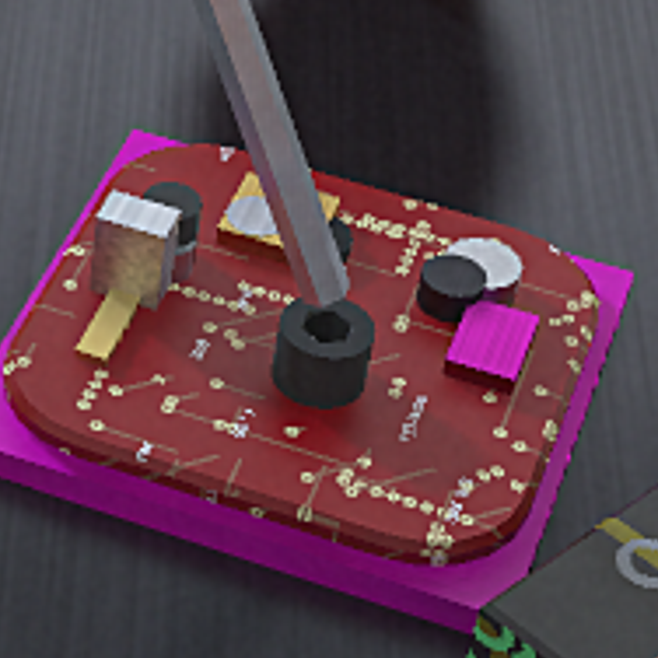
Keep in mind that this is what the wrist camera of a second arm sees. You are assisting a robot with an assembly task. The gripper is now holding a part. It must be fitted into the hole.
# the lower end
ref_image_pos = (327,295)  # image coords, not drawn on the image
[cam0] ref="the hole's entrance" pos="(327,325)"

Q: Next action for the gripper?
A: Swing the part's rear end 25° right and 6° toward the camera, pivoting on its lower end. Turn it 5° clockwise, as seen from its rear end. Move the part 3.2 mm away from the camera. Then guide it straight in.
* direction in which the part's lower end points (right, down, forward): [0.37, 0.83, 0.42]
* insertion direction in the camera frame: [-0.02, 0.77, 0.64]
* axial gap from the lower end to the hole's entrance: 6.3 mm
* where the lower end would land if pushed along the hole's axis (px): (318,348)
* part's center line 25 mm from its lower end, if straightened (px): (368,65)
